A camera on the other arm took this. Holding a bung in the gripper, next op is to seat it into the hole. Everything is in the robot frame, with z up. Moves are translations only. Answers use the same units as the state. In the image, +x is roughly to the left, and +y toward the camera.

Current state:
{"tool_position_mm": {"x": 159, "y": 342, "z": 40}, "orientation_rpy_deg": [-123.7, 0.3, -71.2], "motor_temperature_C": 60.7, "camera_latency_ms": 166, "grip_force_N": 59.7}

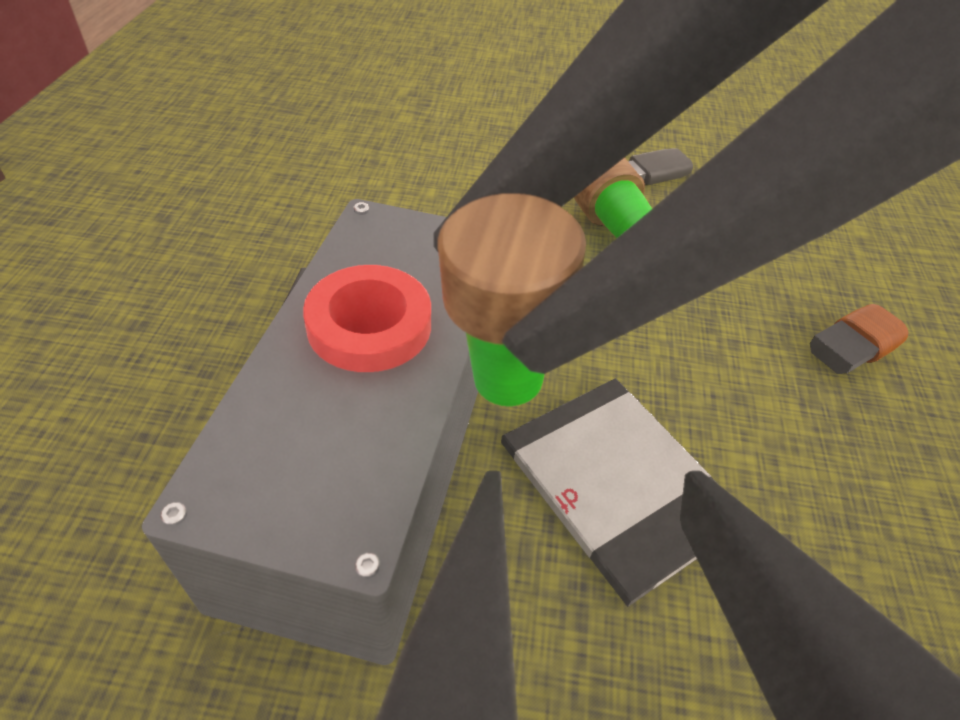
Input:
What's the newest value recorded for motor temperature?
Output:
60.7 C
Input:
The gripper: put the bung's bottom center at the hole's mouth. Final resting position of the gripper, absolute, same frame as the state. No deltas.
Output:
{"x": 192, "y": 311, "z": 37}
